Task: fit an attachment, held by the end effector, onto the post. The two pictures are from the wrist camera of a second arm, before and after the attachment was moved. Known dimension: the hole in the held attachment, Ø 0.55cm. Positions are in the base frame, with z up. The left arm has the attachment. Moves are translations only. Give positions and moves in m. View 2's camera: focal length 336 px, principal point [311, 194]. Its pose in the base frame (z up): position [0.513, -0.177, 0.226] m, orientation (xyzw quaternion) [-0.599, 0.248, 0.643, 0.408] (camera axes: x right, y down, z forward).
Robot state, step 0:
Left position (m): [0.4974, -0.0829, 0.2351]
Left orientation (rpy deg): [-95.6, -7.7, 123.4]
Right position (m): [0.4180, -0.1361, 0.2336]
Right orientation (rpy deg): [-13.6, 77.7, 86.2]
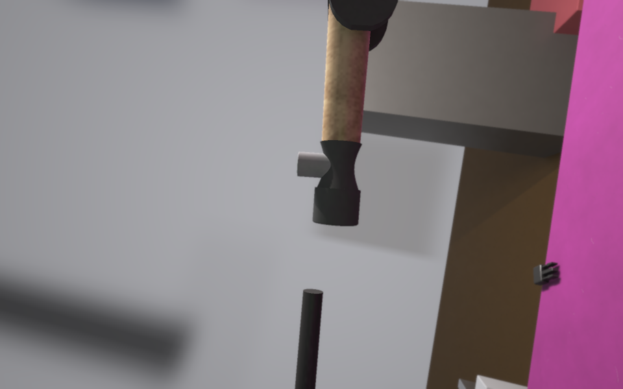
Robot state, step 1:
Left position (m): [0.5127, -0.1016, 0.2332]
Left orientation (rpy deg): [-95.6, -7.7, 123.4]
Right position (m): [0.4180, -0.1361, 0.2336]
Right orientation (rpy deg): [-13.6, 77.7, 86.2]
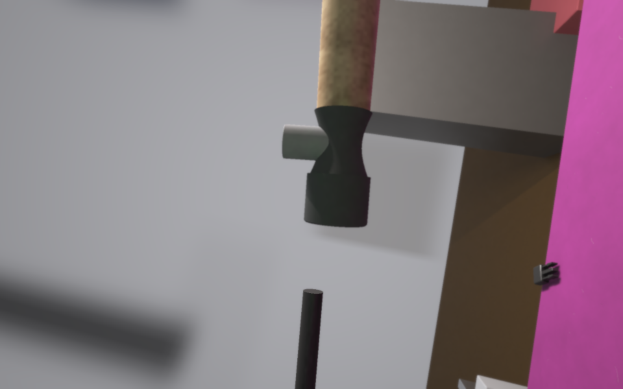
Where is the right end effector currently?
[0.4180, -0.1361, 0.2336]
